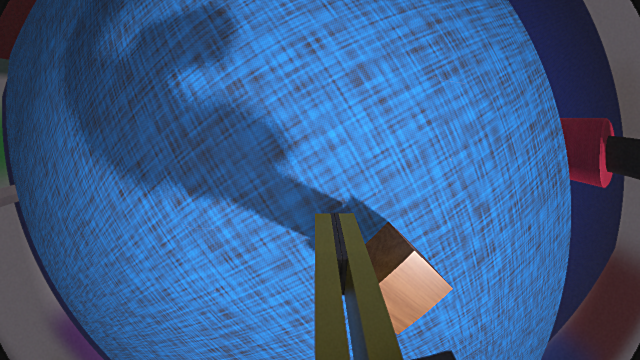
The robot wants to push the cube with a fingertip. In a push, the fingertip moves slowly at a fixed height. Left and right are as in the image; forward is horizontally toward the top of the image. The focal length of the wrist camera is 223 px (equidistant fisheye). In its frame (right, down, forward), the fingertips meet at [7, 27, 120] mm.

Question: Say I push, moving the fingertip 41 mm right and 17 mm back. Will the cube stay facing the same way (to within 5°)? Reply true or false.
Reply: false
